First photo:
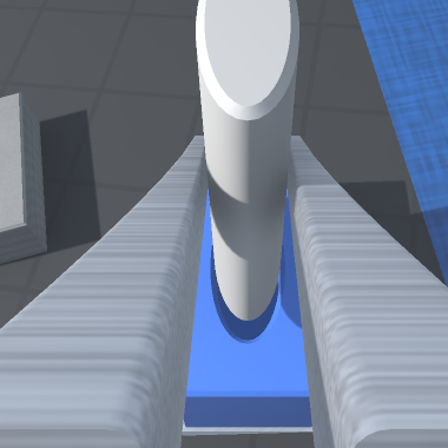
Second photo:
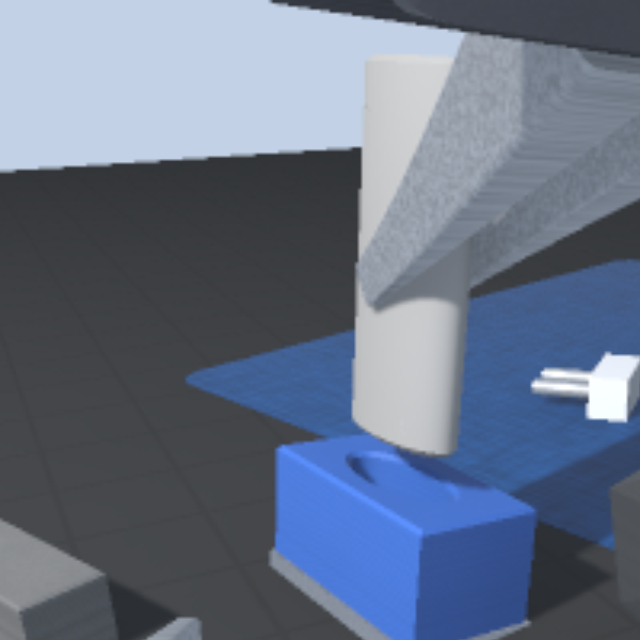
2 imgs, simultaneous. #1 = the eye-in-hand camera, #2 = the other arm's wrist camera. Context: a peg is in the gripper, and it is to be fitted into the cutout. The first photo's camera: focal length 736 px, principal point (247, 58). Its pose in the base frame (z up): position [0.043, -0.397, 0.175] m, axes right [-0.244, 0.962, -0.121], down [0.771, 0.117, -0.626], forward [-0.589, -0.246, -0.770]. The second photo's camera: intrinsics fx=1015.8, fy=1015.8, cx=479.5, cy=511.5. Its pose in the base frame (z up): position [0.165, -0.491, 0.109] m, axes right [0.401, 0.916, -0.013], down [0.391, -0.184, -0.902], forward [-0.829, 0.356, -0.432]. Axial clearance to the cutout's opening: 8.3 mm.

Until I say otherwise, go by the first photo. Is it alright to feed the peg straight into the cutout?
Yes. It's lined up and straight, so push it straight in.
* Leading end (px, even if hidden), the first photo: (247, 245)
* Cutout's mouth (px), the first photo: (247, 263)
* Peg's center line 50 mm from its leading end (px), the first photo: (247, 102)
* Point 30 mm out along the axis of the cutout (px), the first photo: (247, 194)
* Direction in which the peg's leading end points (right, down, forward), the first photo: [0.00, 0.63, 0.78]
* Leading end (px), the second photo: (402, 436)
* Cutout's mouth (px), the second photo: (400, 475)
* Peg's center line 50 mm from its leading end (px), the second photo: (417, 174)
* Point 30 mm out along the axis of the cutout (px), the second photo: (409, 328)
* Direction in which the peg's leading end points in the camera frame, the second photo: [-0.08, 0.93, 0.36]
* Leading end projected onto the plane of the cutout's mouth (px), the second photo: (400, 475)
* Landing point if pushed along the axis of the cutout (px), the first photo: (247, 262)
